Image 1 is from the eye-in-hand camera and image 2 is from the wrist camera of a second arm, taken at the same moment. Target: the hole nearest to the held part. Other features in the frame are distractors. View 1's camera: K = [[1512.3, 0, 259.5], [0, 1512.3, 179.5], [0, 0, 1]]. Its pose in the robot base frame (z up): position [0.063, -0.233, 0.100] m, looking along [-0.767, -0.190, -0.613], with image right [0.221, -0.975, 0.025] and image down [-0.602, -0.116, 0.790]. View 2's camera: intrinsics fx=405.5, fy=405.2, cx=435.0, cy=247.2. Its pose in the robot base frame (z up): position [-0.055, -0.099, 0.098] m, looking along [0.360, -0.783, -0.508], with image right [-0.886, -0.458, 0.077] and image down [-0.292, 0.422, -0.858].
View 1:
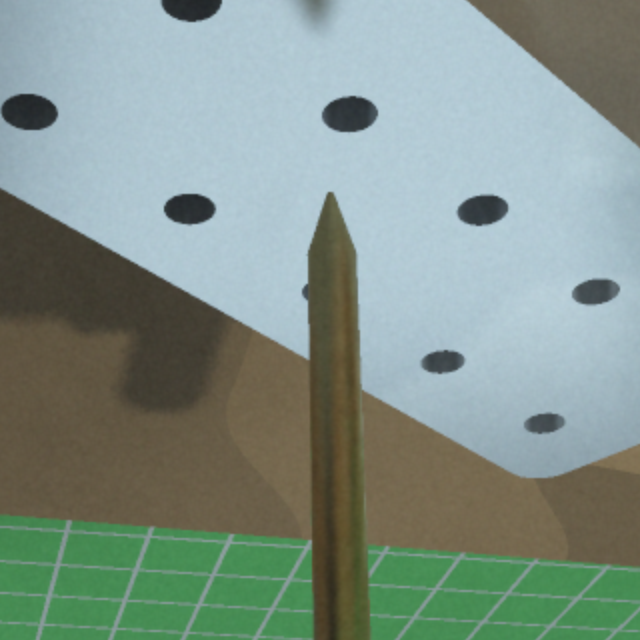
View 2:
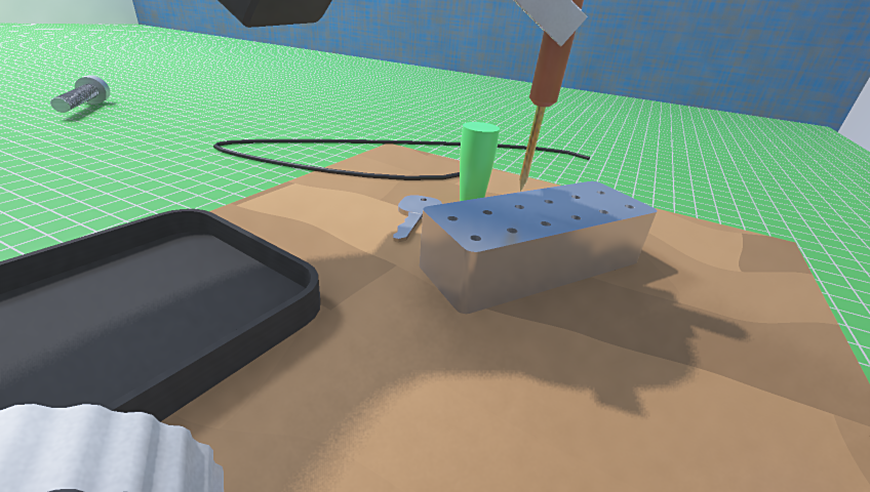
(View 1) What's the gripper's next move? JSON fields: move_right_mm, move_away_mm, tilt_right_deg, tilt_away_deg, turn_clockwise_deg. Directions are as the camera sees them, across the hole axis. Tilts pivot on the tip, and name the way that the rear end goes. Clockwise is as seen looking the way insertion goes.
{"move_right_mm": 1.8, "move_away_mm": 1.0, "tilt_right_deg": 2, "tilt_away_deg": -2, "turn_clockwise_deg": 0}
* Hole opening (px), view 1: (349, 114)
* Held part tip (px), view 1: (330, 193)
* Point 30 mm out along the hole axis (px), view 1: (379, 483)
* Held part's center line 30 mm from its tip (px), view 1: (341, 609)
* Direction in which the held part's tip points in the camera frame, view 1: [0.01, -0.81, 0.58]
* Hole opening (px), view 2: (519, 206)
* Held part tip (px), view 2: (520, 190)
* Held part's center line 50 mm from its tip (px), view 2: (552, 61)
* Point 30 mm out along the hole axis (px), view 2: (533, 137)
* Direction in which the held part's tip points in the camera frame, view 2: [-0.11, 0.83, 0.54]
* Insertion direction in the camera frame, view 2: [-0.08, 0.86, 0.51]
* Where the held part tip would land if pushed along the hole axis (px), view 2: (517, 208)
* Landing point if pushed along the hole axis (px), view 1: (324, 107)
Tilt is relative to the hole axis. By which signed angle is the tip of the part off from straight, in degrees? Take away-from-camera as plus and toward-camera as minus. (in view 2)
+1.8°
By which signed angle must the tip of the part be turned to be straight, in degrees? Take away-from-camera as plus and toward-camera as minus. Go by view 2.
-1.8°
